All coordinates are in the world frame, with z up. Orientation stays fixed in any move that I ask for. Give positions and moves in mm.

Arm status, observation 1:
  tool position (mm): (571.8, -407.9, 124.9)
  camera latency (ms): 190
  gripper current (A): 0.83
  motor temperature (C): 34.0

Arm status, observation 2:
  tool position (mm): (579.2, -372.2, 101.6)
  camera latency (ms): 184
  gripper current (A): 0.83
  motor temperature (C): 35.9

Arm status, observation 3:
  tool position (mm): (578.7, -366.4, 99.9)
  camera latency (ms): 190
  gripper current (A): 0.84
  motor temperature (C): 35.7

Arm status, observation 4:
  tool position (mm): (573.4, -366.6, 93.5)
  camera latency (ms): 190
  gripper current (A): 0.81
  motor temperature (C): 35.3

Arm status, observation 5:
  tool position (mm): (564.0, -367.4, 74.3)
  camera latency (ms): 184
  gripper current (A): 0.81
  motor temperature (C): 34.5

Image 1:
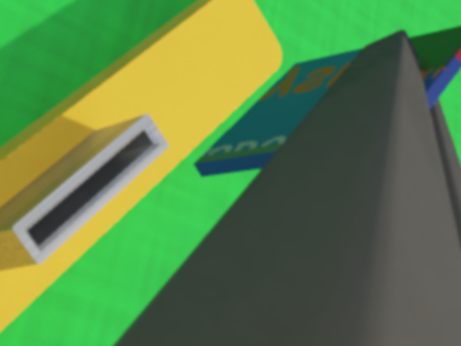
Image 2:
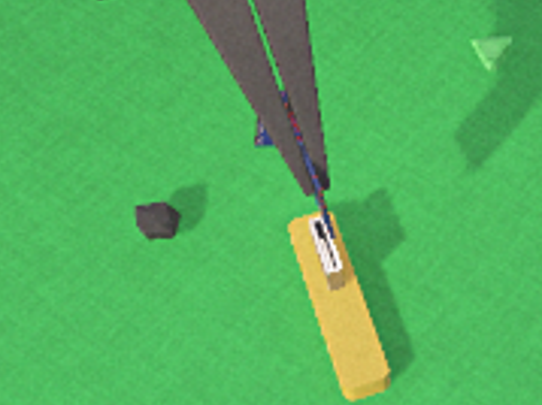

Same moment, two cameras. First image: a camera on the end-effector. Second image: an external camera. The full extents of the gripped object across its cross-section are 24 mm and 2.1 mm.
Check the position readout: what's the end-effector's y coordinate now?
-367.4 mm
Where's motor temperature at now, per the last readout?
34.5 C
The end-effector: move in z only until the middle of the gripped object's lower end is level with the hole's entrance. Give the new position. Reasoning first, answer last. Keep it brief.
Now at (564.0, -367.4, 74.3)
Move by (0.0, 0.0, -27.8)
x: 564.0 + 0.0 = 564.0
y: -367.4 + 0.0 = -367.4
z: 74.3 - 27.8 = 46.5
Final answer: (564.0, -367.4, 46.5)
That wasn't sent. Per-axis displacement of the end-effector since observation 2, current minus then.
(-15.2, 4.8, -27.3)
